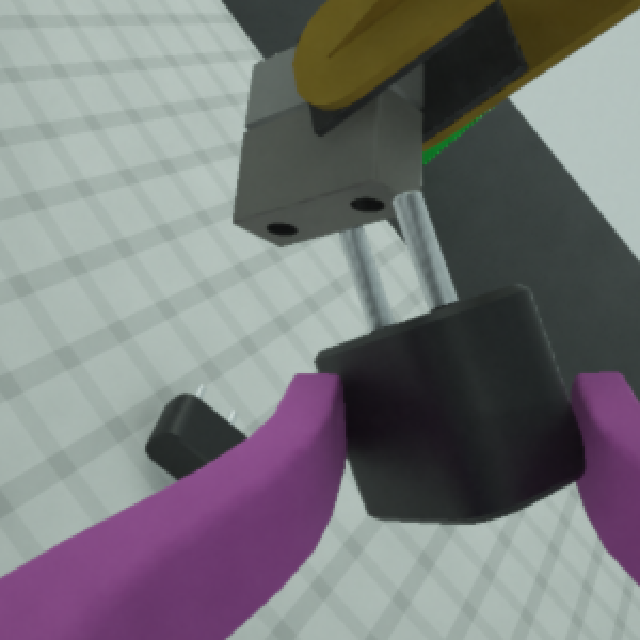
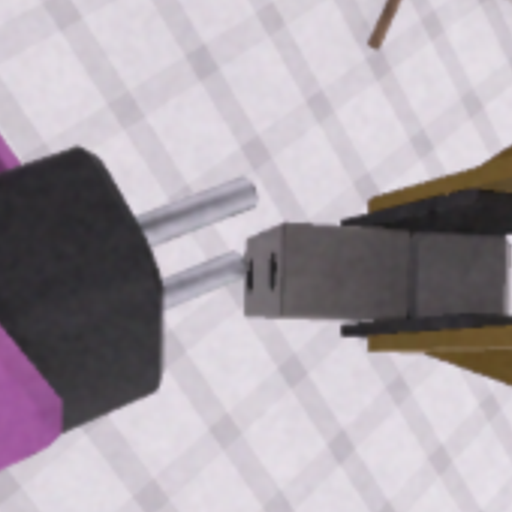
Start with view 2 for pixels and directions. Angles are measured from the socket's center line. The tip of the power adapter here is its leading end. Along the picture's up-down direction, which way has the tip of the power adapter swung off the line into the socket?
Upward
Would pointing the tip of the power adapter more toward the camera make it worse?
No
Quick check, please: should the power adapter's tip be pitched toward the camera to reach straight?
Yes
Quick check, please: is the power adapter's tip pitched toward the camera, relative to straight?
No
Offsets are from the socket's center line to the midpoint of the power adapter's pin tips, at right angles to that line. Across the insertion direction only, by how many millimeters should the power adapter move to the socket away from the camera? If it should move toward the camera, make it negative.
+15.1 mm
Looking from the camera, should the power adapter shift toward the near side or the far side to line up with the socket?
Far side
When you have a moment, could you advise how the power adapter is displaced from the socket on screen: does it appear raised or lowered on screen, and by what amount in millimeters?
Raised, 6.3 mm
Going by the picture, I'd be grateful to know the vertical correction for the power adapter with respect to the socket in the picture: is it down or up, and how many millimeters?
Down, 6.3 mm
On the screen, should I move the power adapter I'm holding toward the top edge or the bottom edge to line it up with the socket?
bottom
